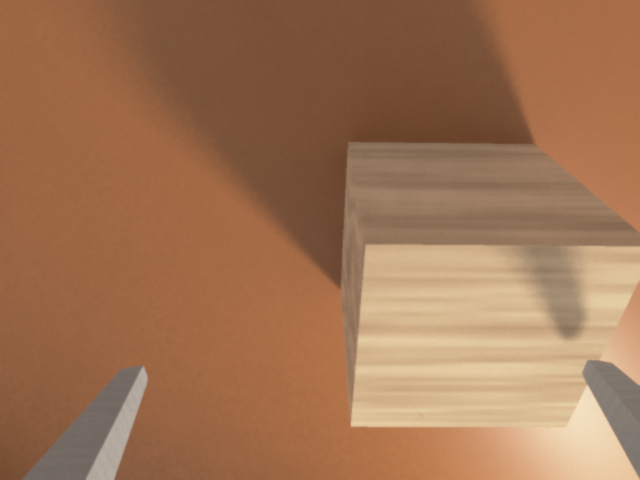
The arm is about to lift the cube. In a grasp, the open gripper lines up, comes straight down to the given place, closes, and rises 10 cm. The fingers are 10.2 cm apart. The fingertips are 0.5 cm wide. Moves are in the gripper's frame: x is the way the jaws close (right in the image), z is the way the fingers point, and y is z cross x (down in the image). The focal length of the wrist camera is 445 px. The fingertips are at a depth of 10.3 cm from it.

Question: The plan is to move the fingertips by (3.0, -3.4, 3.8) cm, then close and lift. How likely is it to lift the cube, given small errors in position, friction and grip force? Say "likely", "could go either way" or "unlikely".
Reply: could go either way
